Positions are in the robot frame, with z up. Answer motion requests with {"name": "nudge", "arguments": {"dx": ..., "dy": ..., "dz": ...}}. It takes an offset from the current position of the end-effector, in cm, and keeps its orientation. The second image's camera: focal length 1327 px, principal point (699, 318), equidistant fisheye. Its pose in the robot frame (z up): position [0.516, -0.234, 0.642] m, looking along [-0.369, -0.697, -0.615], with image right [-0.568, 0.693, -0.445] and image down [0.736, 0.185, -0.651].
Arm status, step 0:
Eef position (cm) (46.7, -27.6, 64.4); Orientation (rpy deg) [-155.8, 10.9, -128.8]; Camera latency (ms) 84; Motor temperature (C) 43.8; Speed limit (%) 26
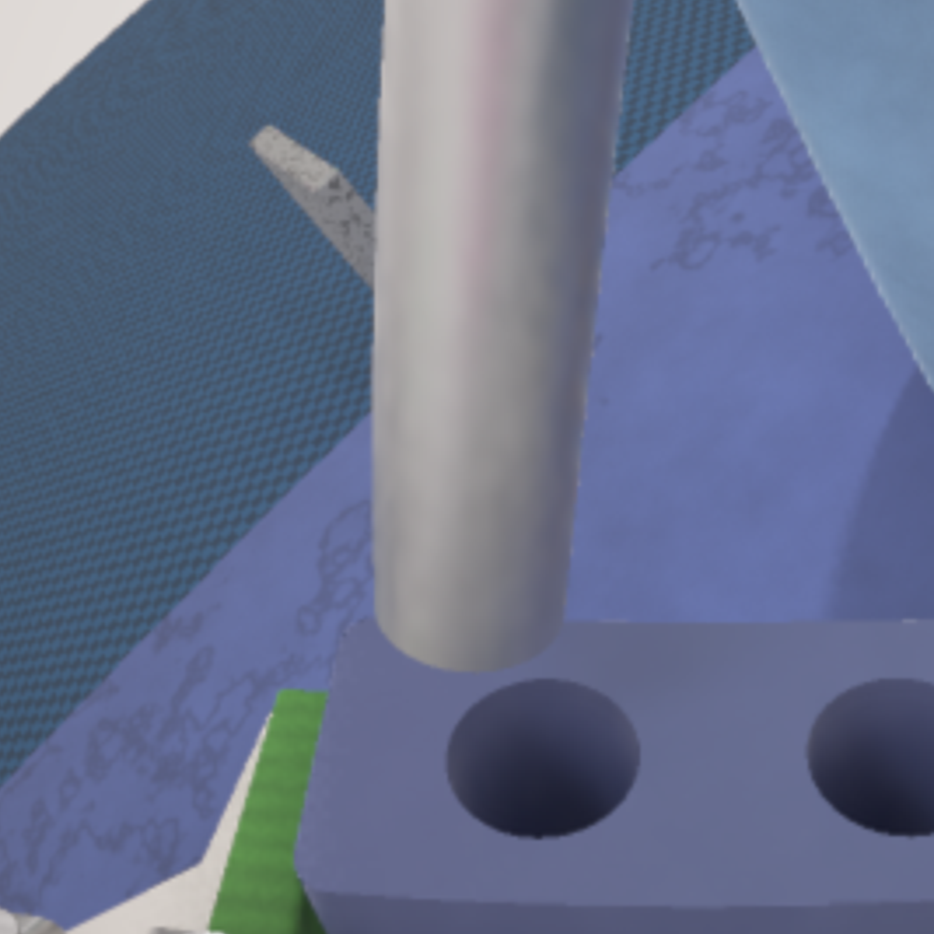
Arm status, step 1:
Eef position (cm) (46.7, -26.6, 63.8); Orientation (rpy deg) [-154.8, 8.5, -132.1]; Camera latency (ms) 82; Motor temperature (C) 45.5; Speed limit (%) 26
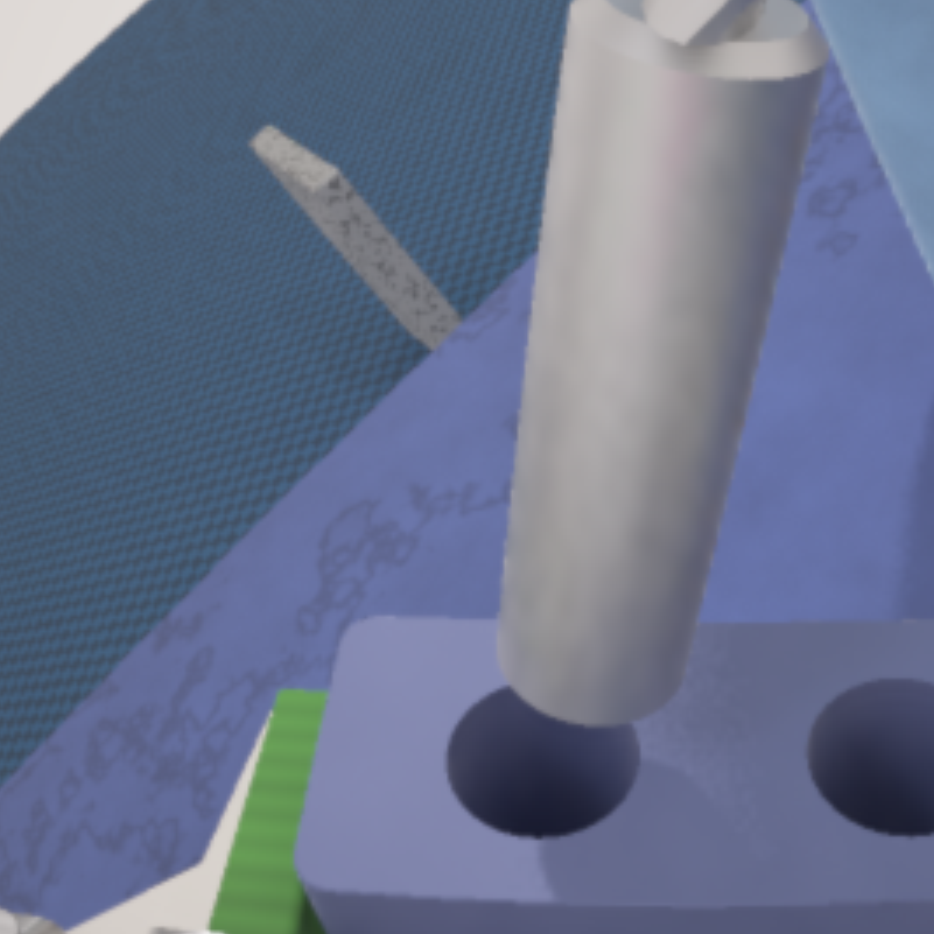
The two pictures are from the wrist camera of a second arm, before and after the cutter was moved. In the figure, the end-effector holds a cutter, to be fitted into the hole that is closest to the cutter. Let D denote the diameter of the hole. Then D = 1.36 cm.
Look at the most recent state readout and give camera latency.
82 ms

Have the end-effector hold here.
{"name": "nudge", "arguments": {"dx": 0.0, "dy": 0.0, "dz": 0.0}}

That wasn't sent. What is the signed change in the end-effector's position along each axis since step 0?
(0.0, 1.0, -0.6)
